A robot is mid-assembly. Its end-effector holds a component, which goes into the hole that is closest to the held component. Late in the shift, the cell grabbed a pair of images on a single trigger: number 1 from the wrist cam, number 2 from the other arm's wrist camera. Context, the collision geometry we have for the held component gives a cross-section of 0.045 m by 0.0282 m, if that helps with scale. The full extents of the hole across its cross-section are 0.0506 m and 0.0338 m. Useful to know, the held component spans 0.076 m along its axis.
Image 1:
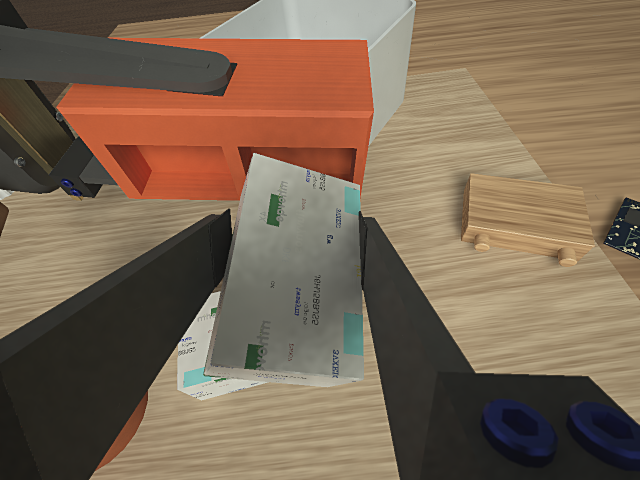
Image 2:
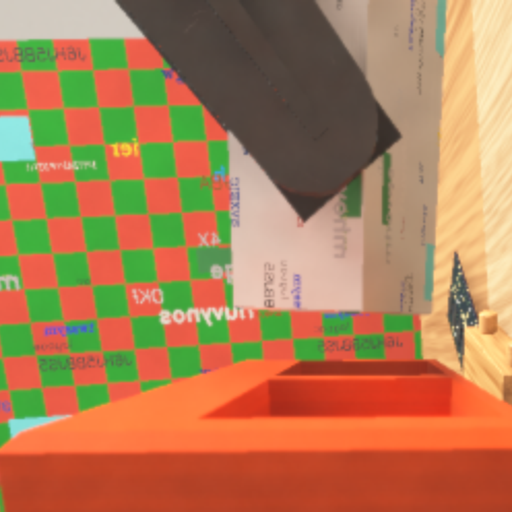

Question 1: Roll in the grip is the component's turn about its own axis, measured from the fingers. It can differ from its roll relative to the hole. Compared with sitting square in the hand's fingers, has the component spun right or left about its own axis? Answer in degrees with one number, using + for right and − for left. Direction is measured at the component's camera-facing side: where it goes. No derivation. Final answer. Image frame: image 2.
-22
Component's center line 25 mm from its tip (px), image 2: (344, 192)
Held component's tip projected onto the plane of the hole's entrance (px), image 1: (300, 168)
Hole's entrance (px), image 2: (362, 366)
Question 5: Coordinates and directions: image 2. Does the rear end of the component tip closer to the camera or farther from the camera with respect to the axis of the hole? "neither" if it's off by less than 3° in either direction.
neither
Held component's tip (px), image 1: (298, 189)
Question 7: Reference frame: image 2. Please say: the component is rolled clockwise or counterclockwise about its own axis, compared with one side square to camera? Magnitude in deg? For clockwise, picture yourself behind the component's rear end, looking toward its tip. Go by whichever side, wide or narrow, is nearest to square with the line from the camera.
24° clockwise
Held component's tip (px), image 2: (343, 312)
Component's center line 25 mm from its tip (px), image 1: (293, 238)
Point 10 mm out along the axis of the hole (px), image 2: (362, 321)
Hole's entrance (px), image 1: (299, 175)
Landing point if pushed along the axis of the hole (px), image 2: (344, 366)
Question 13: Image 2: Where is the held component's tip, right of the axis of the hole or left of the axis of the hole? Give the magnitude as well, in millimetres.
4.2 mm left
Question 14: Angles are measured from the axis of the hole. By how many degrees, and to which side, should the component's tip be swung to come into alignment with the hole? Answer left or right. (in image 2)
2 degrees, right
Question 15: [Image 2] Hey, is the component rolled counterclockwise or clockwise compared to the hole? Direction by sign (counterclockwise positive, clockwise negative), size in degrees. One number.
-22
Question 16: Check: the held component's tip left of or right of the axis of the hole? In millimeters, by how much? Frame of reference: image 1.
0.1 mm right
